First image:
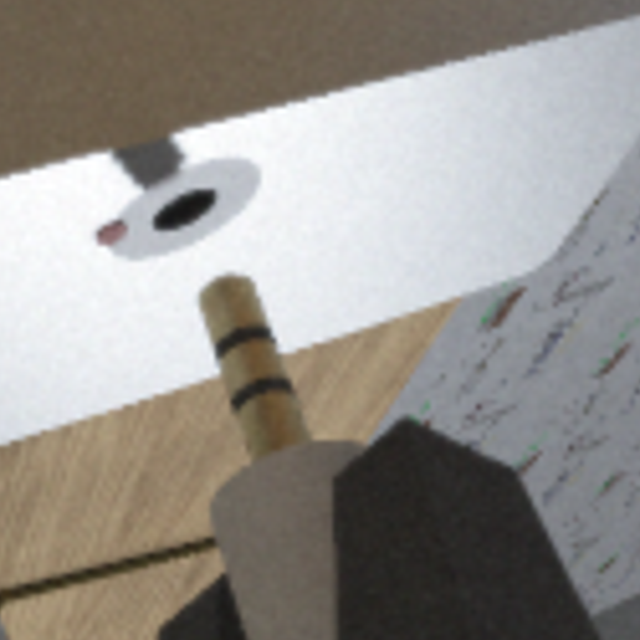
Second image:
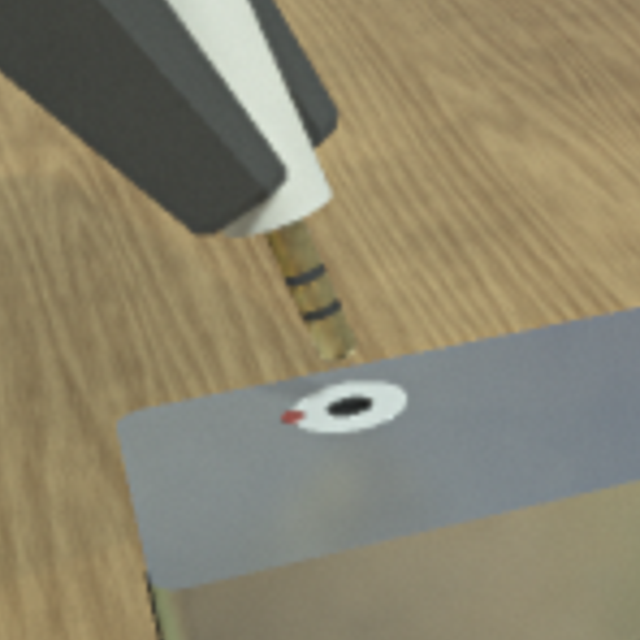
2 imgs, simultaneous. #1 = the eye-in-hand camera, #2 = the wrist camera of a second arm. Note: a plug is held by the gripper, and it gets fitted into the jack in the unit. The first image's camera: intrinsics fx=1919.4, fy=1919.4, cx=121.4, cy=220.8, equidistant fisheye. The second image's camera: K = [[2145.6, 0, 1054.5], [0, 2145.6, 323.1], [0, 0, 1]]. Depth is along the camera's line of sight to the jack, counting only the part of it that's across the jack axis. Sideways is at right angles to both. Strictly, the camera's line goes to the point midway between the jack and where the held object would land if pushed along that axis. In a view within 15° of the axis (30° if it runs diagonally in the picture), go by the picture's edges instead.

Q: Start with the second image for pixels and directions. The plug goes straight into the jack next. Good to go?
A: No. Swing the plug's rear end 12.9° to the right and 6.6° toward the viewer, pivoting on its tip. Then guide it straight in.
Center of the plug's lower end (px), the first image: (223, 286)
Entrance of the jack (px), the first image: (184, 209)
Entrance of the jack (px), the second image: (349, 406)
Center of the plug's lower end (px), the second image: (341, 355)
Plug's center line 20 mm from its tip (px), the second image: (249, 150)
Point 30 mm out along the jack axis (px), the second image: (294, 90)
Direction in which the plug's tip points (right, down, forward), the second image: [0.27, 0.88, 0.38]
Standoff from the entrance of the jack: 5.3 mm
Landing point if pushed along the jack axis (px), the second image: (350, 407)
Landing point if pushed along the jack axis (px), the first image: (183, 211)
